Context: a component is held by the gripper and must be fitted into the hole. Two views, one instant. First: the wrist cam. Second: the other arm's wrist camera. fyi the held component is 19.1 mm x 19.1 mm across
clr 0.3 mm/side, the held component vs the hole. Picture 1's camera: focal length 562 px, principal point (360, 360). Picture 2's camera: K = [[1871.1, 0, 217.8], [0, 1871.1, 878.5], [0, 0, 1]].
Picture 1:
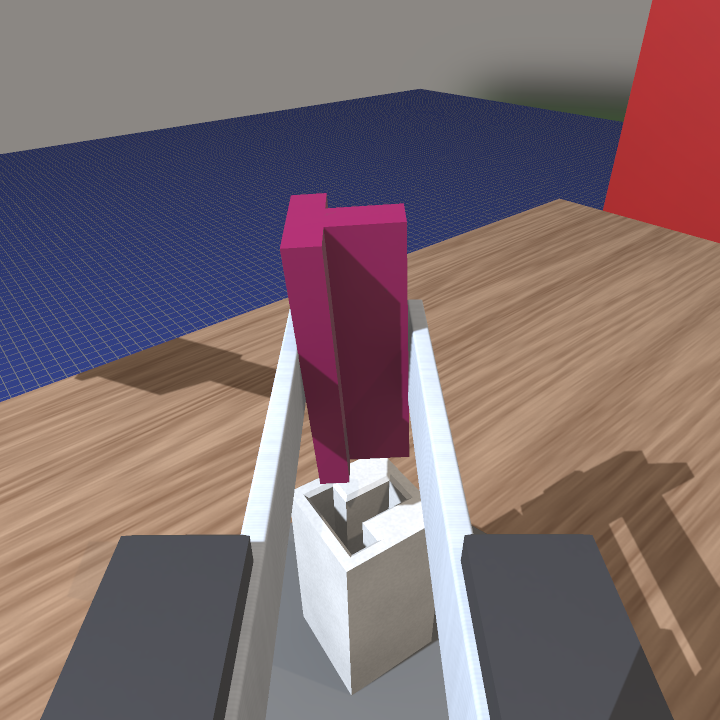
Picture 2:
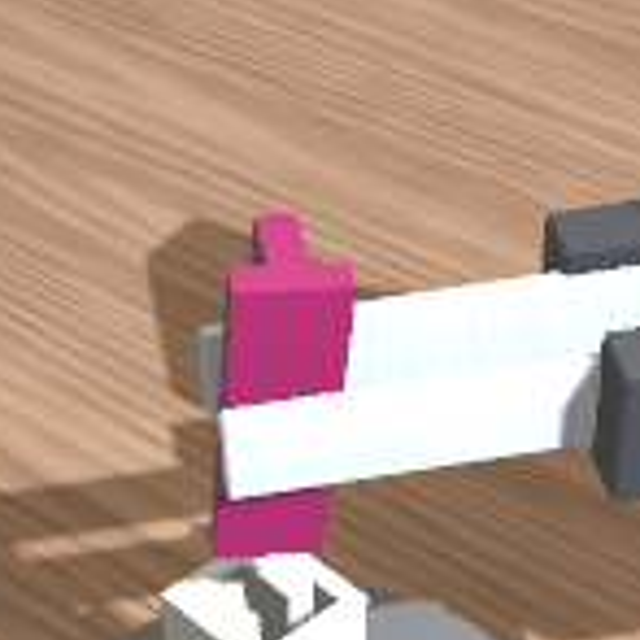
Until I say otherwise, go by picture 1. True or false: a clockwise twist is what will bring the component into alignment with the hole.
False
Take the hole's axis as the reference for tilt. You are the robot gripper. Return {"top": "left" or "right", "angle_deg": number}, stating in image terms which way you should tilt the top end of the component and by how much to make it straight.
{"top": "right", "angle_deg": 3}
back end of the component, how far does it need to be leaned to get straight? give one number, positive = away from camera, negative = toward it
+6°
